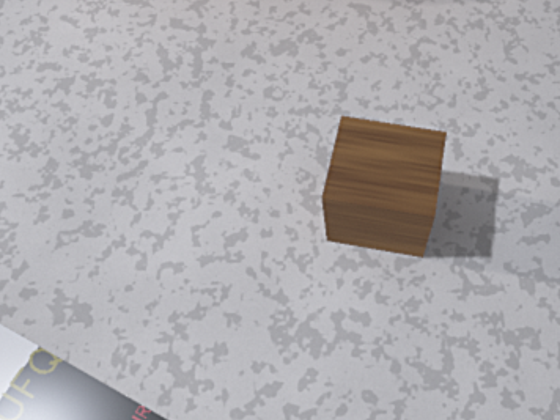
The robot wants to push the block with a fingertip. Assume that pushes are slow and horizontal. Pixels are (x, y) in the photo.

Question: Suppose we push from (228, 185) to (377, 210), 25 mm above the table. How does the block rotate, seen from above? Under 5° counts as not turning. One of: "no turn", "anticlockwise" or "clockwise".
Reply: anticlockwise
